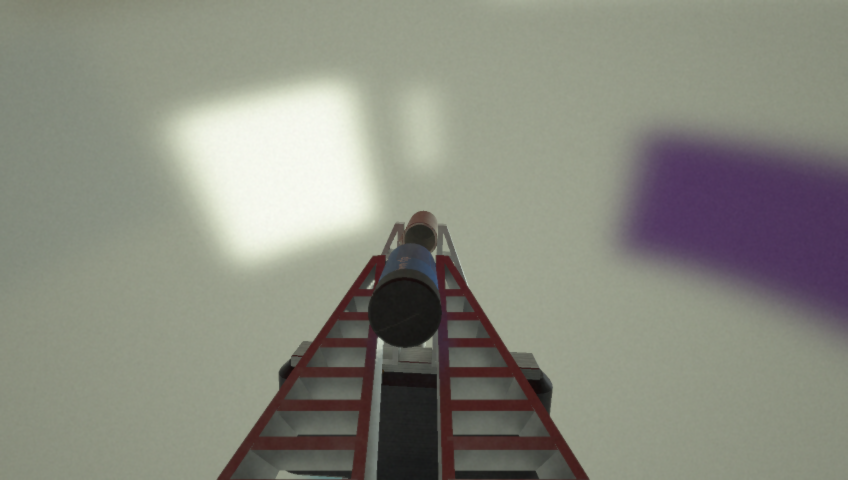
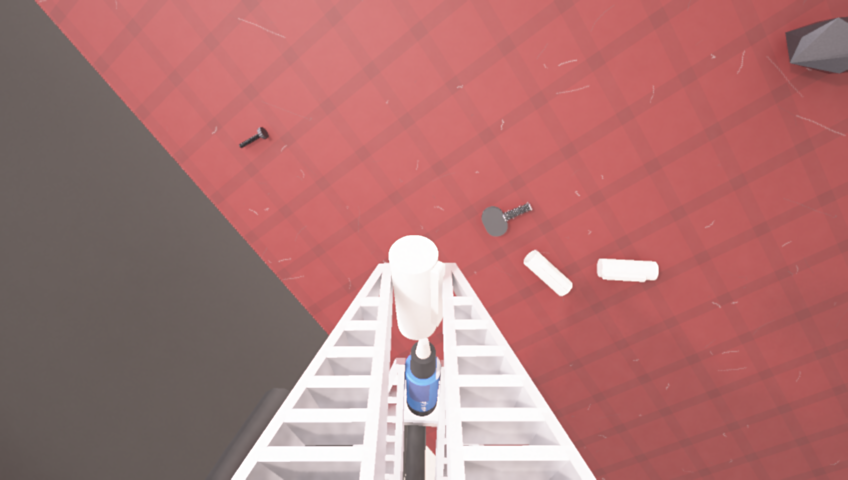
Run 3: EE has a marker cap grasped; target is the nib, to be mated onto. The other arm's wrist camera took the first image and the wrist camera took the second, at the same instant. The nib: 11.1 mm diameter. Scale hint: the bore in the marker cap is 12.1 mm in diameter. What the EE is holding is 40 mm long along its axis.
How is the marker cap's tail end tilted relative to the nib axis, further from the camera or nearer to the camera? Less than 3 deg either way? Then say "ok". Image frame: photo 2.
ok
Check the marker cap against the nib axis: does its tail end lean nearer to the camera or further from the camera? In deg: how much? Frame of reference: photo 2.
1 deg further
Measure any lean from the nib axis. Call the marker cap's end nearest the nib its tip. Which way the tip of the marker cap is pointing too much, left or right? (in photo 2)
It points too much to the right.
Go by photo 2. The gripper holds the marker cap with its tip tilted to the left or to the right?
The tip is tilted to the right.
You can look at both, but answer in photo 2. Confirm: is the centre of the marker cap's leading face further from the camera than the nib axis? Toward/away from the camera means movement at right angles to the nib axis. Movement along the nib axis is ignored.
Yes
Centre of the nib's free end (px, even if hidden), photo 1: (412, 251)
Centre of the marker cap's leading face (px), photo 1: (419, 239)
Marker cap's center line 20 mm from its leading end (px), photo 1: (421, 231)
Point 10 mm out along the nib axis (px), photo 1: (413, 246)
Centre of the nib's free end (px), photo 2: (423, 340)
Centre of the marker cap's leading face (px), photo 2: (417, 322)
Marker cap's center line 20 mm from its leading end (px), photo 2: (415, 292)
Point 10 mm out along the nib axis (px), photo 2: (424, 328)
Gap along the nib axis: 8.2 mm
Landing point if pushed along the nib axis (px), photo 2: (417, 333)
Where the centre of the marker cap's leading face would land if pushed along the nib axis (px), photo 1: (419, 243)
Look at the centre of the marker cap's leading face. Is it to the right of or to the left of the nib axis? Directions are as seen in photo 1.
Right
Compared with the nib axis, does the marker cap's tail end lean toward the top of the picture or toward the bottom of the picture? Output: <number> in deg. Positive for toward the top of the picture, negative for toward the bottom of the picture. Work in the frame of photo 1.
0
